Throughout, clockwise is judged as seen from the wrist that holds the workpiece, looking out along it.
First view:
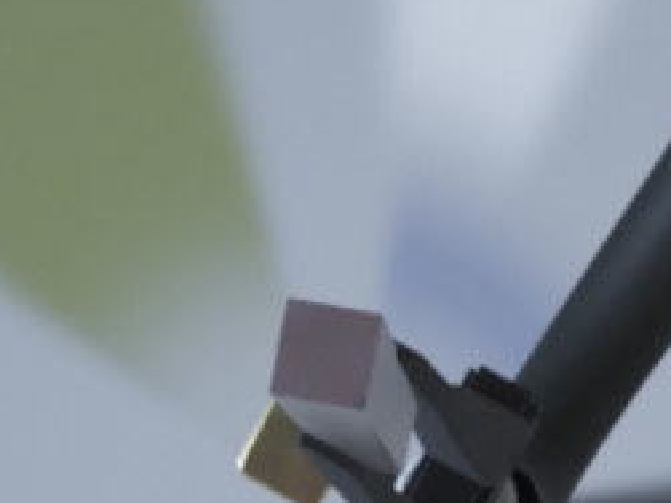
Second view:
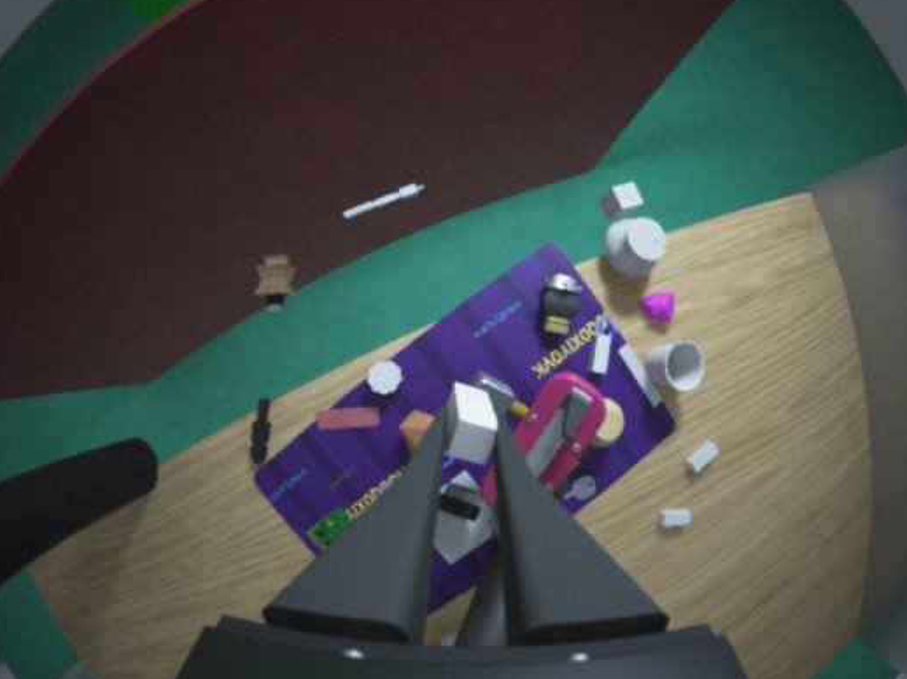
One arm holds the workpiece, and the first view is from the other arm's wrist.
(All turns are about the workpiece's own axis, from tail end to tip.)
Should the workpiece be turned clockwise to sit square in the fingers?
no
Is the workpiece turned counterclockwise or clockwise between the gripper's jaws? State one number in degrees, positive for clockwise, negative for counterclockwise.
19
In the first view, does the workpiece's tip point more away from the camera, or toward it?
toward
